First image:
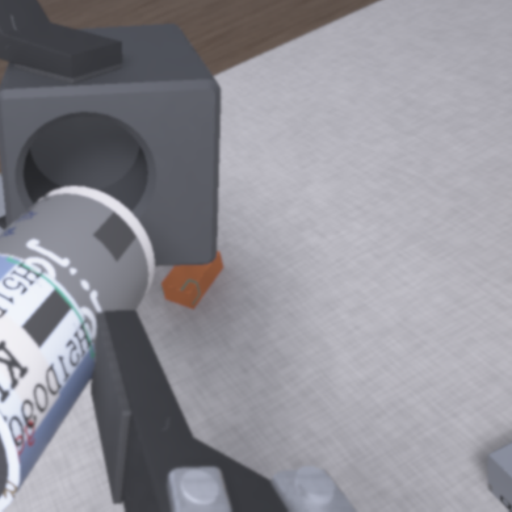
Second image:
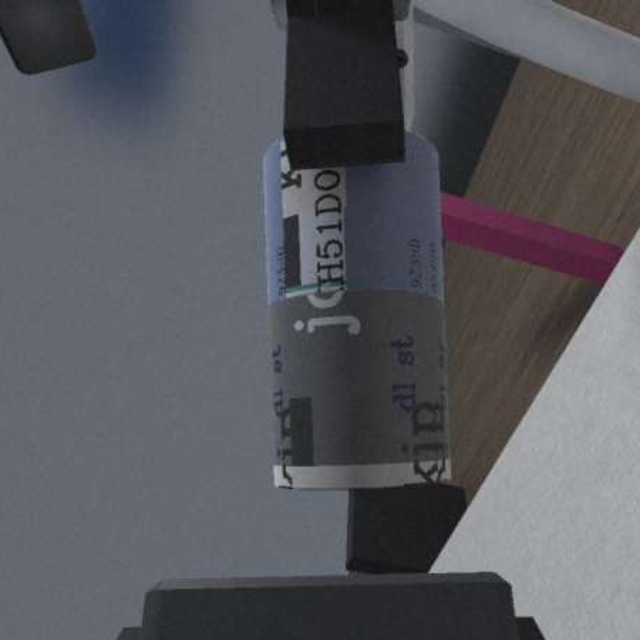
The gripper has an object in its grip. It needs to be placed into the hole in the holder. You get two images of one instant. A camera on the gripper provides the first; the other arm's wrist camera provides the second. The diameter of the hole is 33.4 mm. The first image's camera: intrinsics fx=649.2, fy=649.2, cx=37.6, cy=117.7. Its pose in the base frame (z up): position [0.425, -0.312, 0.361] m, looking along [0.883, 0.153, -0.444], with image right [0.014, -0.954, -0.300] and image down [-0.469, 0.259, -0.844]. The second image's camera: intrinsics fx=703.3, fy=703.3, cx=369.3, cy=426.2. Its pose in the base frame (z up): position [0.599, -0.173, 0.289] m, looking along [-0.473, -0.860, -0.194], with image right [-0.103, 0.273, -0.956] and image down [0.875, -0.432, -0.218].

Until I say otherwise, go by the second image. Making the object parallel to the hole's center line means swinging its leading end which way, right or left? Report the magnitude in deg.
1.0 degrees left
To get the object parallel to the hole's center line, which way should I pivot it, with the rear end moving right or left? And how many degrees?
1.0 degrees right
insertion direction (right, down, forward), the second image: [0.04, 0.90, -0.44]
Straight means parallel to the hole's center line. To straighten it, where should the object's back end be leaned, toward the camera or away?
It should be leaned away from the camera.
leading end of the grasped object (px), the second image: (362, 483)
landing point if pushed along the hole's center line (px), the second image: (366, 604)
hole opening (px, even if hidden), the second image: (320, 605)
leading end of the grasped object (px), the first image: (88, 250)
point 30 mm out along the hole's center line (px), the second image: (319, 447)
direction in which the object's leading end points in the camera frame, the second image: [0.04, 1.00, -0.01]
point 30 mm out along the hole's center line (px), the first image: (86, 236)
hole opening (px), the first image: (85, 178)
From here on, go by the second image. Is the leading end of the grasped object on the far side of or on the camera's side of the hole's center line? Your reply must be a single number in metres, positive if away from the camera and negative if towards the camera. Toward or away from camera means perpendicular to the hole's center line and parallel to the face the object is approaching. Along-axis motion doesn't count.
0.0002
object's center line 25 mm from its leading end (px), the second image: (357, 350)
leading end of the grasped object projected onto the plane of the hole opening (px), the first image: (86, 205)
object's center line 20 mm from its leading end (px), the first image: (48, 295)
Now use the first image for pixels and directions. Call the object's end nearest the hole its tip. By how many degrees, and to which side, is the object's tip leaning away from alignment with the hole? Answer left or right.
25.4 degrees, right
